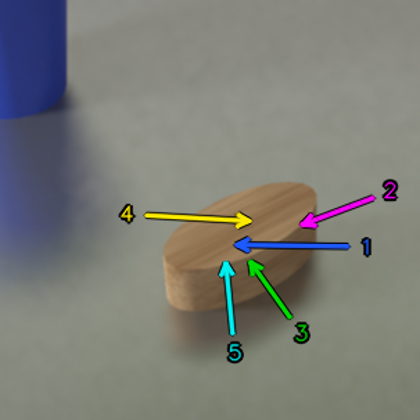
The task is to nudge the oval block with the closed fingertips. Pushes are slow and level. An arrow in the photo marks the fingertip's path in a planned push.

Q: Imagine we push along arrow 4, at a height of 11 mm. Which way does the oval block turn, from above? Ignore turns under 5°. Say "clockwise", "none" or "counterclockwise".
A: clockwise

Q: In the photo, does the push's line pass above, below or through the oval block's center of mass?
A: Above it

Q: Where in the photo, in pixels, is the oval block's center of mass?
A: (242, 245)

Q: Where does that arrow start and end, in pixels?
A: From (146, 215) to (249, 221)
